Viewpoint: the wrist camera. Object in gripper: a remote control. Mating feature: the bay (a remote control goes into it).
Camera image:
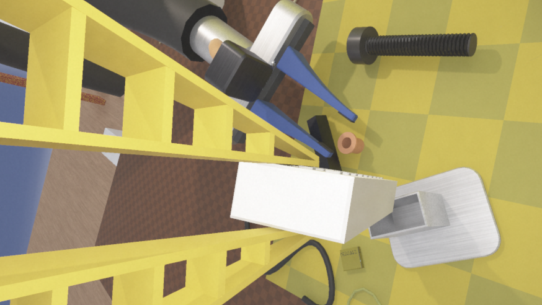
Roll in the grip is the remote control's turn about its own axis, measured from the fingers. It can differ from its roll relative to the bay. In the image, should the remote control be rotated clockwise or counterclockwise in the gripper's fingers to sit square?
counterclockwise
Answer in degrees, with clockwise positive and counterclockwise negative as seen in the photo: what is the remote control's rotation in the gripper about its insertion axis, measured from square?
+7°
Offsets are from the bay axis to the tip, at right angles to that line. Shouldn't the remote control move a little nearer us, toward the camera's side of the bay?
Yes
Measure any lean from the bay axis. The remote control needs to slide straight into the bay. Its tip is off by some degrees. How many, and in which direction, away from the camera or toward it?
20 degrees, away from the camera.
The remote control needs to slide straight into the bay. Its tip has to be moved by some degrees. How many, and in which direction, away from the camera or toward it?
20 degrees, toward the camera.
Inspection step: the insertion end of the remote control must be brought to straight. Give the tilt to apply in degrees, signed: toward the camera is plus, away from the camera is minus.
20°
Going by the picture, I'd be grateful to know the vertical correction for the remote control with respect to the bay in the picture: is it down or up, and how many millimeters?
Down, 14.6 mm
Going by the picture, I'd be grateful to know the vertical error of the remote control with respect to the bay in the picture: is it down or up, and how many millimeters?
Up, 14.6 mm
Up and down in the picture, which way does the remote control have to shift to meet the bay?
Down
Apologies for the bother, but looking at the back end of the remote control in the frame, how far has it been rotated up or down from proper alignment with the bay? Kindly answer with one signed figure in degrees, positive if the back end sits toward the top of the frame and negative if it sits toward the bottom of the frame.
-3°
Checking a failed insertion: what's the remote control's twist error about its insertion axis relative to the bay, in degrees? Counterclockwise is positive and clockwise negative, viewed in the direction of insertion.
-25°
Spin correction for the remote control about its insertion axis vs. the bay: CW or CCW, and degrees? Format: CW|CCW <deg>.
CCW 25
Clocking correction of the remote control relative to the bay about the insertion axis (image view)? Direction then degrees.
CCW 25 deg
